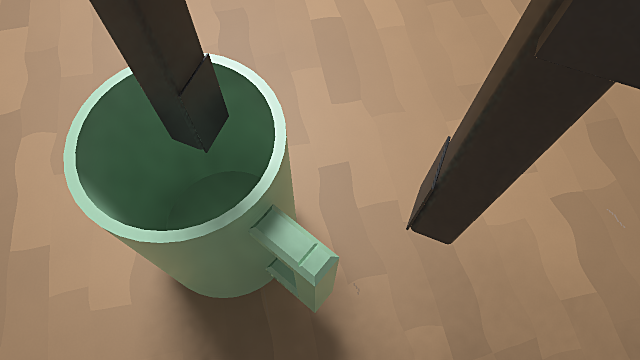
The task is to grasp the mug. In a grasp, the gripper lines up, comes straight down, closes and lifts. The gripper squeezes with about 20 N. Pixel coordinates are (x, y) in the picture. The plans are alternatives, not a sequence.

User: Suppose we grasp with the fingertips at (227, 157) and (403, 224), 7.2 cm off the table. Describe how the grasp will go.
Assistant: It's held firmly, and lifts cleanly.

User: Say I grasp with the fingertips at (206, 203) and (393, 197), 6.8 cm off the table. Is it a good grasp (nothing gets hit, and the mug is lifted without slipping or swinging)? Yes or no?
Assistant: Yes

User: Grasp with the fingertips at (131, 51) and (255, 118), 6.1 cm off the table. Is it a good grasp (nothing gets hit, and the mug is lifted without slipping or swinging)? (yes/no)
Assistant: no

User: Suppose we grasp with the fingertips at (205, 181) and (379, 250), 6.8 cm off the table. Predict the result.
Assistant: It's held firmly, and lifts cleanly.

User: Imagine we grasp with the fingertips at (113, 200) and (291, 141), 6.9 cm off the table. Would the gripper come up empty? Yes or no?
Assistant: Yes

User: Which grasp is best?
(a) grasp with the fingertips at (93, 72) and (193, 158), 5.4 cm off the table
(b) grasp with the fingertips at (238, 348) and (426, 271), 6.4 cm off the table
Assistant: (a)

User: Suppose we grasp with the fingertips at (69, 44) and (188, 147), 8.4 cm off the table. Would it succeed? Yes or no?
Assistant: Yes

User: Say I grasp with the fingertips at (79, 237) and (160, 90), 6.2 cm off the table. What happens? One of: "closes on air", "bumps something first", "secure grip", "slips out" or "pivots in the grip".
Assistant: slips out

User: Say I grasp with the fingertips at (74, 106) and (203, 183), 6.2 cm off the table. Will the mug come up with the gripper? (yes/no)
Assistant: yes
